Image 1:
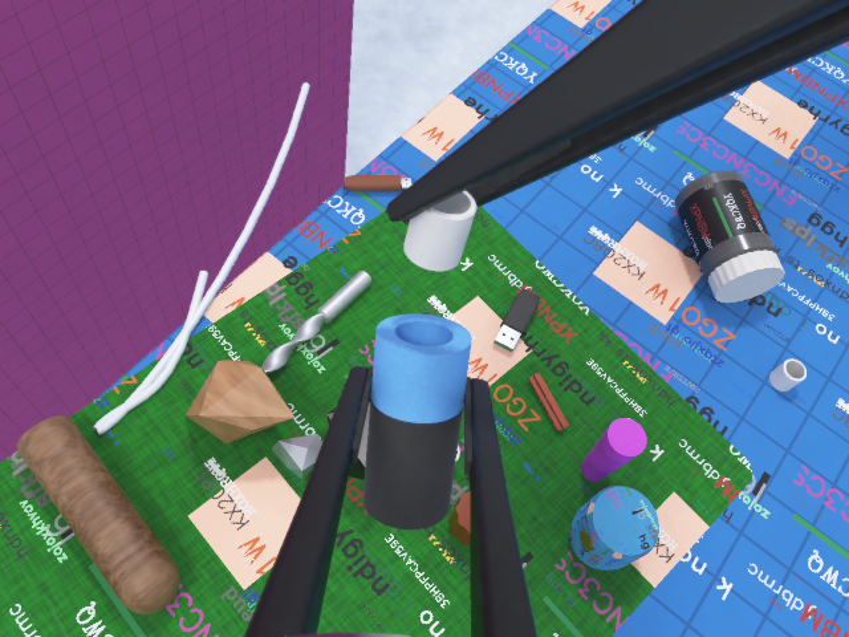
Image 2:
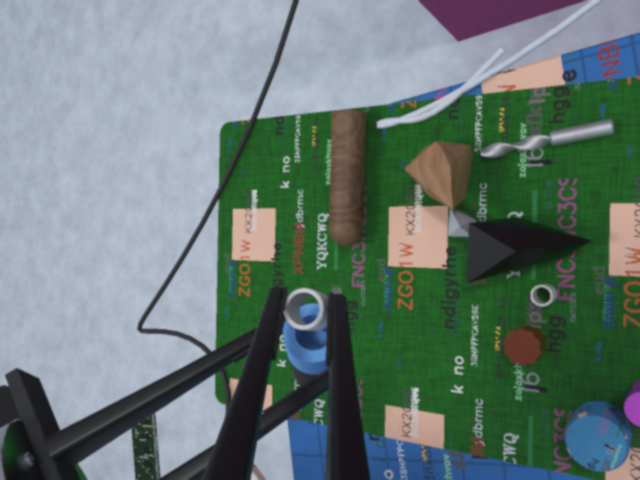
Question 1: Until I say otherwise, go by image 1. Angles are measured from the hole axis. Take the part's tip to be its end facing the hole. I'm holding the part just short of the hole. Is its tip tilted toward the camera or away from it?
Away from the camera.
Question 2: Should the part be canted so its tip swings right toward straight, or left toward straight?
Right
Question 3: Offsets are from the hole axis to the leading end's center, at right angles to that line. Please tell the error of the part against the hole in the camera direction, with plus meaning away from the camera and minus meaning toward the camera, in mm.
+1.7 mm
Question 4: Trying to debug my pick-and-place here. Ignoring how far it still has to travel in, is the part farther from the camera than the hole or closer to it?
Farther
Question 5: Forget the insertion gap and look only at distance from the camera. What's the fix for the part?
Move it toward the camera.
